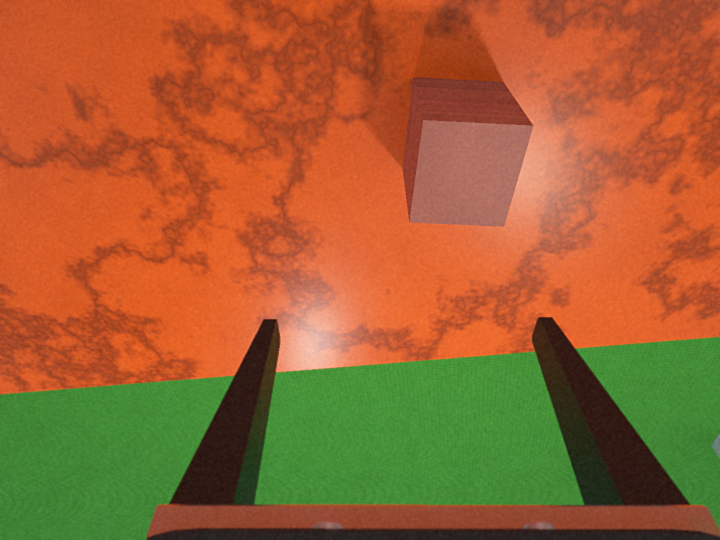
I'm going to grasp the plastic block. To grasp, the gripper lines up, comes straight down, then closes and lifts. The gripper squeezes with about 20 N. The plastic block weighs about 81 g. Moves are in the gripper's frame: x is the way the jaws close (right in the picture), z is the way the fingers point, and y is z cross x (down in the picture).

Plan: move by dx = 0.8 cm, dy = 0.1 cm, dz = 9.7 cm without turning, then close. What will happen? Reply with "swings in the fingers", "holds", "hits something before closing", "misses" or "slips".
hits something before closing

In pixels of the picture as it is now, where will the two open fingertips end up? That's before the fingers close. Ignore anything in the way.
[330, 166] and [491, 164]

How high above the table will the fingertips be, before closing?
3.2 cm
